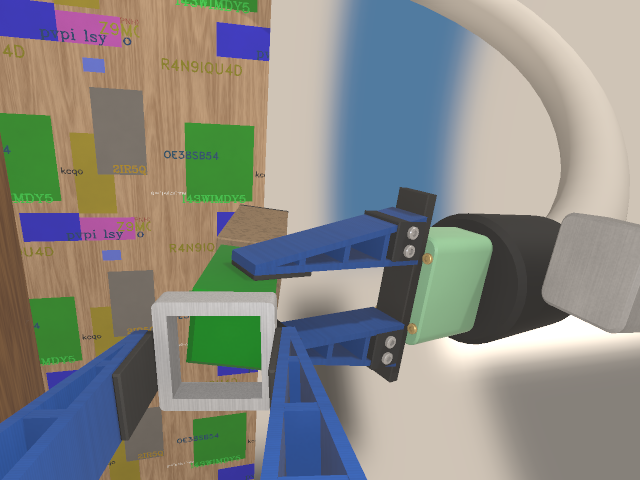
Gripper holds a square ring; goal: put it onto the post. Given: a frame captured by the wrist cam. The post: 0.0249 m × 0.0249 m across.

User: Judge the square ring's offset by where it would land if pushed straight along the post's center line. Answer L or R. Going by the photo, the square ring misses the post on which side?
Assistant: L
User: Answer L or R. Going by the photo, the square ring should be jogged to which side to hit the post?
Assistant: R
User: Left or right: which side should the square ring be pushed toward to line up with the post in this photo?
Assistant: right
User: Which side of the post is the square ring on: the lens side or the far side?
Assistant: the far side
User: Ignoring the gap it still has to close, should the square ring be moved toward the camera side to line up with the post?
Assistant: Yes
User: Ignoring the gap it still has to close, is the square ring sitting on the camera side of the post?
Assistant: No
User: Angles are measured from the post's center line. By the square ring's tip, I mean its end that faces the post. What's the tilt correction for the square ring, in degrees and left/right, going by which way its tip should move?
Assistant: 2° left
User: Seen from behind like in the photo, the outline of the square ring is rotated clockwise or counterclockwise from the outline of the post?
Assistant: counterclockwise
